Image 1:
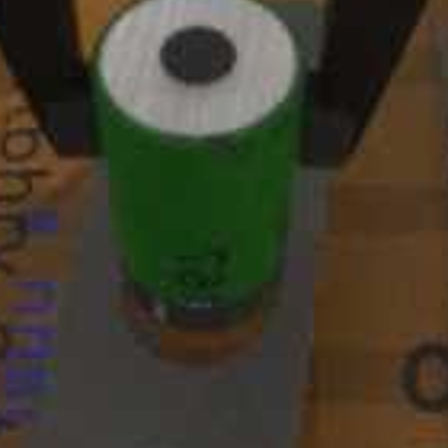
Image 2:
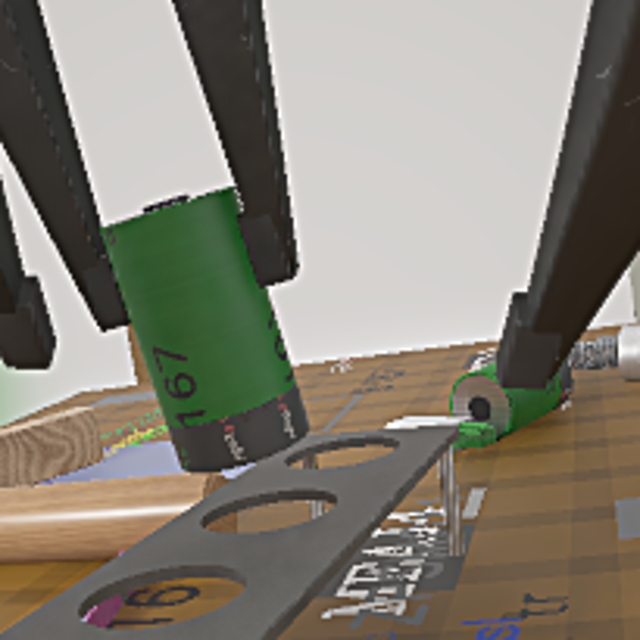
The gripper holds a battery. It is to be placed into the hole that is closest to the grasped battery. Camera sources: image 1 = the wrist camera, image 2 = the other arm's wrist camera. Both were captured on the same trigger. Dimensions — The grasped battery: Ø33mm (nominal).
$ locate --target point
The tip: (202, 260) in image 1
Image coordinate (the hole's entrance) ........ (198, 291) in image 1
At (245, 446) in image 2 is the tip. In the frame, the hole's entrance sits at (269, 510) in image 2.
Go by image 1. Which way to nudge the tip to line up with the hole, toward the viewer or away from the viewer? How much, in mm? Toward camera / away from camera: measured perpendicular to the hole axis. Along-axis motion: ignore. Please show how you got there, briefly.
Image 1: tip at (202, 260), hole at (198, 291)
Image 2: tip at (245, 446), hole at (269, 510)
Let g be the gap along the axis, d the offset away from image 1's camera, and s the offset to the right in image 1
s ≈ 2.9 mm
In image 1 it looks 5.6 mm out along the axis: 0.41 g + 0.91 d - 0.01 s = 5.6
In image 2 it looks 16.2 mm out along the axis: 0.96 g - 0.27 d = 16.2
Solving: g = 16.5 mm, d = -1.3 mm
Answer: 1.3 mm away
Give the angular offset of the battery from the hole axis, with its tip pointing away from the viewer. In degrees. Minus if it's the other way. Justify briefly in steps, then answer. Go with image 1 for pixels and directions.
If it were straight, the battery would be seen about 26° from end-on
It's seen about 30° from end-on
Its tail end leans 30 - 26 = 4° away from the viewer, so its tip points toward the viewer
Answer: -4
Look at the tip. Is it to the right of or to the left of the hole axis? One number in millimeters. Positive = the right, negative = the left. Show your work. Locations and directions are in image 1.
Tip at (202, 260), hole at (198, 291)
Gap along the axis ≈ 16.5 mm
Pushed straight in, it lands at (212, 291)
Its miss has a component of 13.2 px to the right
Scale that way ≈ 4.63 px/mm
Offset = 13.2 / 4.63 = 2.9 mm
Answer: +2.9
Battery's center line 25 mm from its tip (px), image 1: (201, 190)
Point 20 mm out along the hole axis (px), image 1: (185, 252)
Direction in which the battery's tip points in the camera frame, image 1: [0.00, 0.58, 0.81]
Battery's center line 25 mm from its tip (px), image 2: (213, 350)
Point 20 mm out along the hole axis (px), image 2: (255, 431)
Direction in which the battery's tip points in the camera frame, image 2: [0.29, 0.93, 0.21]
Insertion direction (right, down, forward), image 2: [0.17, 0.98, 0.15]
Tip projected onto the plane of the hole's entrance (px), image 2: (257, 511)
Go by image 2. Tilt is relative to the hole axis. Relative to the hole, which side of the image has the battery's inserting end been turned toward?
Right
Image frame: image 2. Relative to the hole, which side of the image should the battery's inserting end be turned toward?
Left
